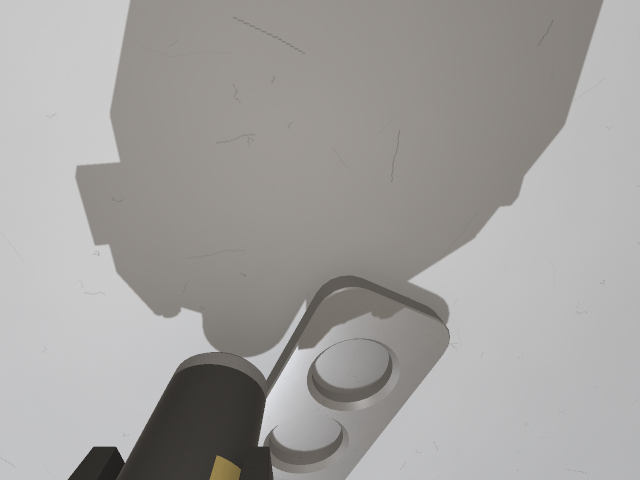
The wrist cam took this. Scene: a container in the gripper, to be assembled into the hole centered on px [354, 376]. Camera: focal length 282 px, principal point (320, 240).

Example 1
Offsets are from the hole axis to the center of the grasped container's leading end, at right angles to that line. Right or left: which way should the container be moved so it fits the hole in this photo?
right
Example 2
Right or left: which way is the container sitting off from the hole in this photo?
left
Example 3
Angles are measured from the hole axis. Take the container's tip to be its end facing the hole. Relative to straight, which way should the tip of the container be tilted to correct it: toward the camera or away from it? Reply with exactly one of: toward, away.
away
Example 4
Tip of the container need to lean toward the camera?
No
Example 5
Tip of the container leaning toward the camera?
Yes
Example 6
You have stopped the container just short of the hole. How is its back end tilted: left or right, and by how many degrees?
Left, 6.2°
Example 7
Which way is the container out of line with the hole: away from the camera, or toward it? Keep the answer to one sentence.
It is out of line toward the camera.
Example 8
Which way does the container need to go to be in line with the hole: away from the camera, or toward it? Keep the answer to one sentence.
It needs to go away from the camera.
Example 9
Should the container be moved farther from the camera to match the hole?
Yes
